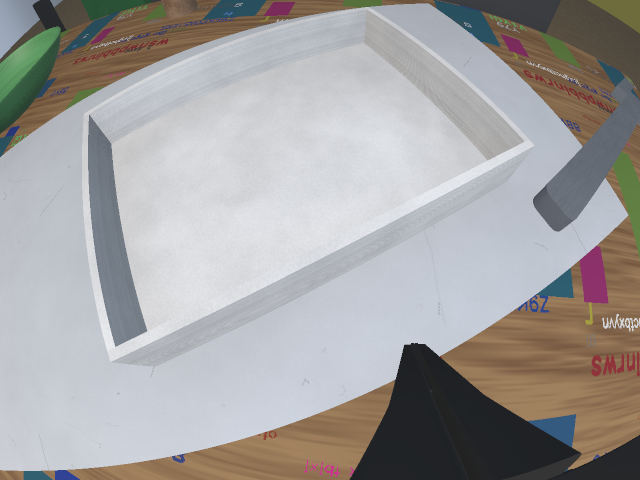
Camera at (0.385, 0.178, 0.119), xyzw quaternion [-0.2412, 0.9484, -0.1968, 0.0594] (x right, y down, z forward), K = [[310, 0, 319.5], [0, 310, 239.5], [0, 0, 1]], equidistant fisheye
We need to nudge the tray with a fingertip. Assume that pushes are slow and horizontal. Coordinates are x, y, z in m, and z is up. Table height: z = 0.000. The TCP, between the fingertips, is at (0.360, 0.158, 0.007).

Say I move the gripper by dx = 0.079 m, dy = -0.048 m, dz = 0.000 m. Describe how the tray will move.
It slides along with almost no turn.
